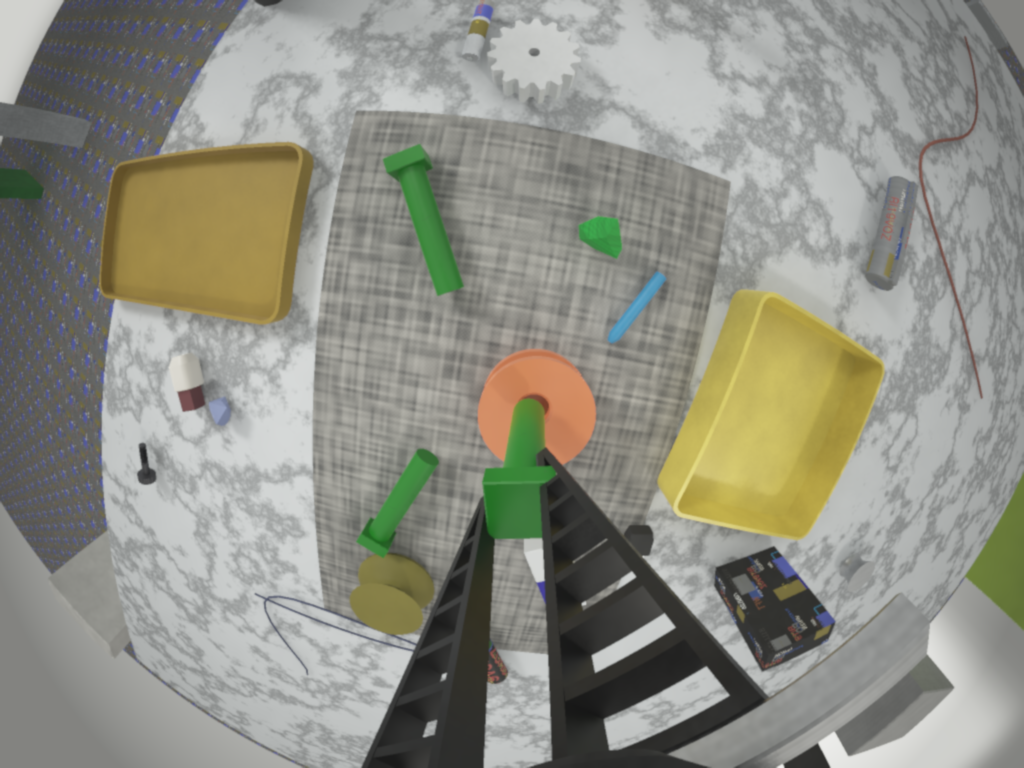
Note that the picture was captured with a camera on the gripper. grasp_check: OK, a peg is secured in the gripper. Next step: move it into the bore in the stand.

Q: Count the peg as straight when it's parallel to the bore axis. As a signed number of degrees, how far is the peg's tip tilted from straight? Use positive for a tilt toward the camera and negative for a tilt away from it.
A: +2°

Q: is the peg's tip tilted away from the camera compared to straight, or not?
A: no

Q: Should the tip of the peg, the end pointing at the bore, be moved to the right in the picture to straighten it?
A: No

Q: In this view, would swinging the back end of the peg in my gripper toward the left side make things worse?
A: Yes

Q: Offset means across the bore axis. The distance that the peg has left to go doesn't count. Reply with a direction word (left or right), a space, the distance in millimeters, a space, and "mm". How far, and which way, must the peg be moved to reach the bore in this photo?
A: right 3 mm

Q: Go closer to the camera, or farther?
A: Farther.

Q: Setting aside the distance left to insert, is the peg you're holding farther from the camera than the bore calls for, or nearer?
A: Nearer
